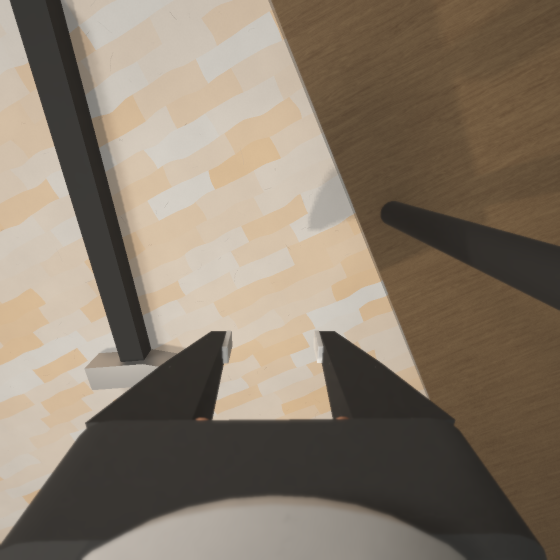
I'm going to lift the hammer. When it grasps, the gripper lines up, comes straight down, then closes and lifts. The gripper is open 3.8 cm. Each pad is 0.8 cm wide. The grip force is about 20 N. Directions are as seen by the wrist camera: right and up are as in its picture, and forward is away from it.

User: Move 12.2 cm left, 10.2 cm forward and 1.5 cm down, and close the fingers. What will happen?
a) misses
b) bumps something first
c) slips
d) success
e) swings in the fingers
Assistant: d
